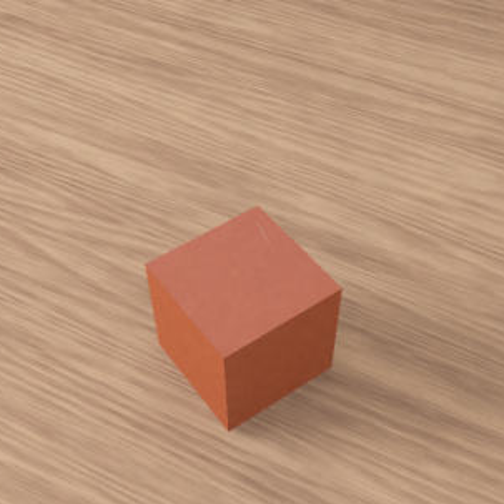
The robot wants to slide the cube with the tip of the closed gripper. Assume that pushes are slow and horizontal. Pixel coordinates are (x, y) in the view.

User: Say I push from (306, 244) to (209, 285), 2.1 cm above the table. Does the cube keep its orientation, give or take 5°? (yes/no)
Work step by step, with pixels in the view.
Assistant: In the view, it goes mostly left.
The center of mass is at (243, 318).
The push's line passes above the center of mass.
Pushing left, above the center of mass, turns it counterclockwise.
Answer: no
